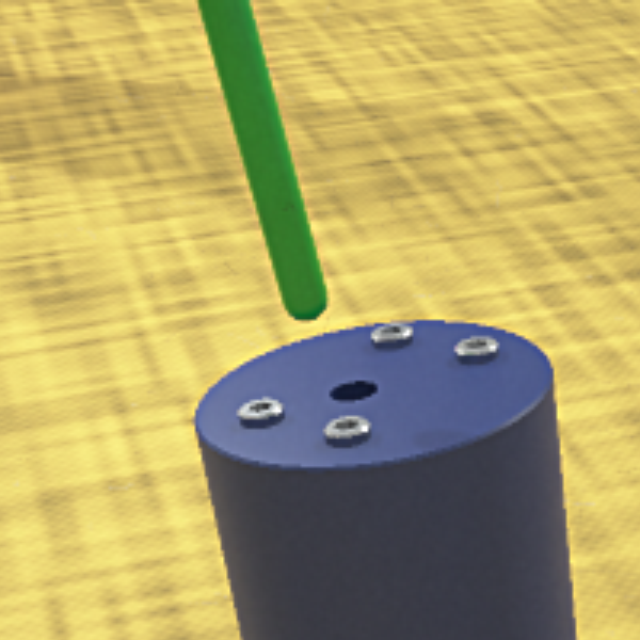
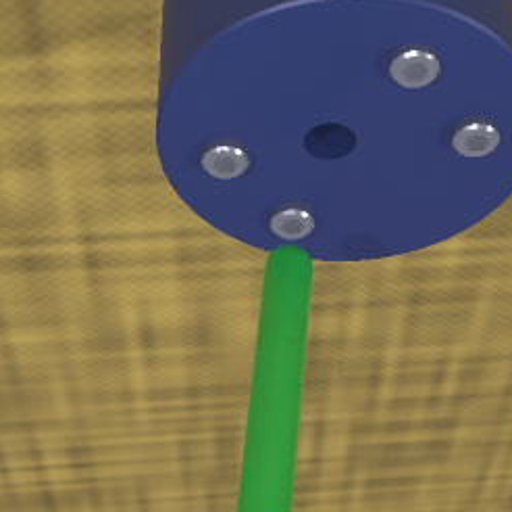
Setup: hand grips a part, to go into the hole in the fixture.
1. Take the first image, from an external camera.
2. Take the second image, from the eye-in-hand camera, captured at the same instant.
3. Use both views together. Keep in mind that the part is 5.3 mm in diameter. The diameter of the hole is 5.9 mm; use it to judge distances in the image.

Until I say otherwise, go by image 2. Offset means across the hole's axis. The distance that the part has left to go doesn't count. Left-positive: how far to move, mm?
-5 mm

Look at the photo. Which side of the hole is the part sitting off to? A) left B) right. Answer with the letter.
A

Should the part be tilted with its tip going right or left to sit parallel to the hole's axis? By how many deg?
left, 6°

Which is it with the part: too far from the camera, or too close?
Too far from the camera, 5 mm.

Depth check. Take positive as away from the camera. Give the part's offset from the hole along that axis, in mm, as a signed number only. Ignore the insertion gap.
+5
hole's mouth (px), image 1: (353, 391)
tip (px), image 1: (311, 319)
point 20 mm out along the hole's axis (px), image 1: (326, 223)
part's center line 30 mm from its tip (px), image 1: (235, 43)
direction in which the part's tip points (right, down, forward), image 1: [0.22, 0.78, 0.58]
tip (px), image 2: (290, 250)
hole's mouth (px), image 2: (329, 141)
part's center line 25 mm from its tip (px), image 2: (270, 450)
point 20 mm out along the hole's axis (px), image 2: (336, 285)
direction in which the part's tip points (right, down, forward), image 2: [0.08, -0.78, 0.62]
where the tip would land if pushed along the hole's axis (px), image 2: (288, 171)
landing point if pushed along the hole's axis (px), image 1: (327, 414)
